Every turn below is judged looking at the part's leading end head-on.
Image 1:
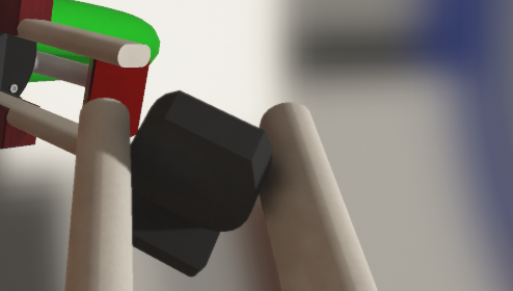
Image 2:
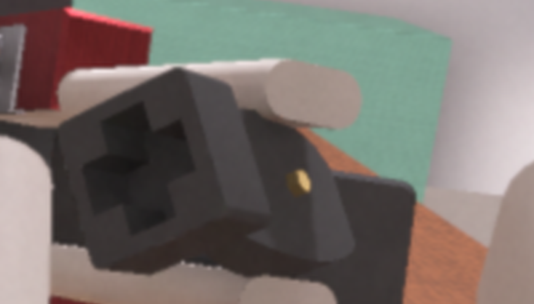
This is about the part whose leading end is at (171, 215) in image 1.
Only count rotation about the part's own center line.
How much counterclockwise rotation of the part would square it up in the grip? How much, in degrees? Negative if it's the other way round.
-27
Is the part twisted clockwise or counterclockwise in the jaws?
counterclockwise
